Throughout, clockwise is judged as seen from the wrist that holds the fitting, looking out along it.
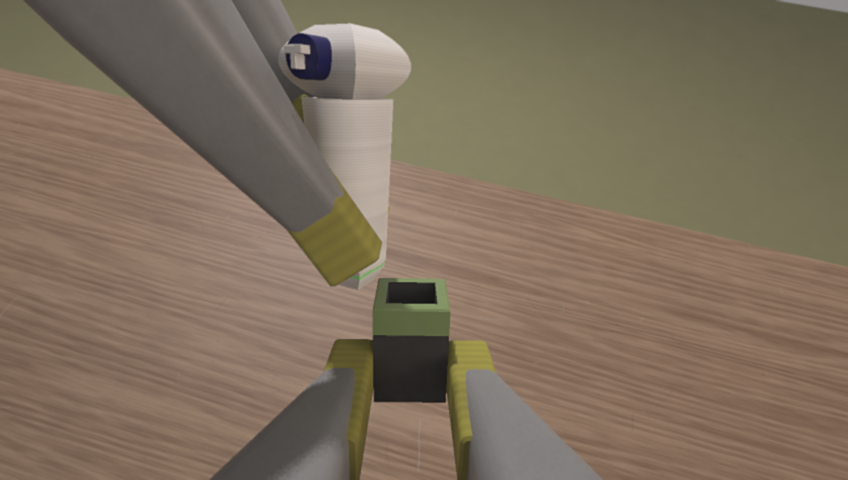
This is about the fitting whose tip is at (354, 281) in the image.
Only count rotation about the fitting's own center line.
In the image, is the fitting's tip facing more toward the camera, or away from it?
away
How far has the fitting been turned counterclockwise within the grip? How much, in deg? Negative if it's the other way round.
-27.9
